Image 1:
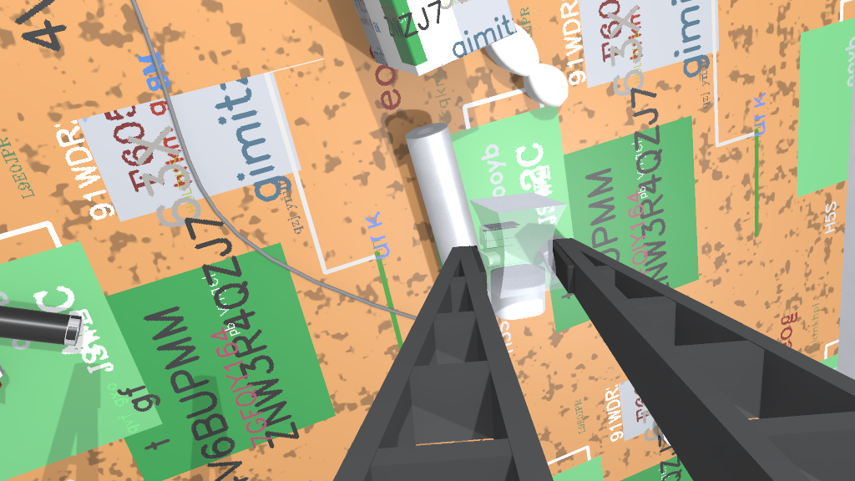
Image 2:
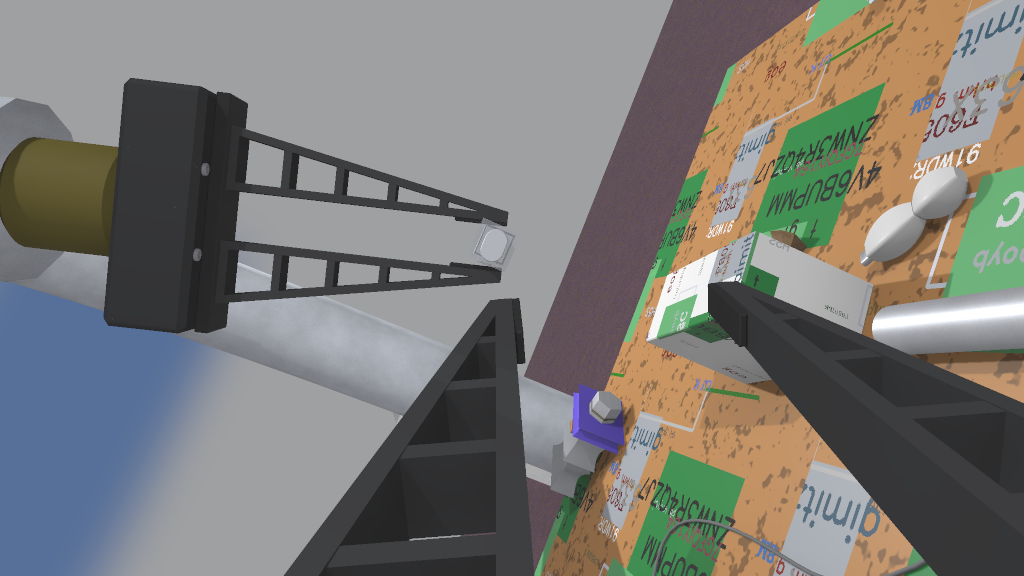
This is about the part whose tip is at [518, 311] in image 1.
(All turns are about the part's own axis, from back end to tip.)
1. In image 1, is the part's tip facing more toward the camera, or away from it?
away
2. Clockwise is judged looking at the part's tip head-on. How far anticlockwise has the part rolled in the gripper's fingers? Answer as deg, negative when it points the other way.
-17
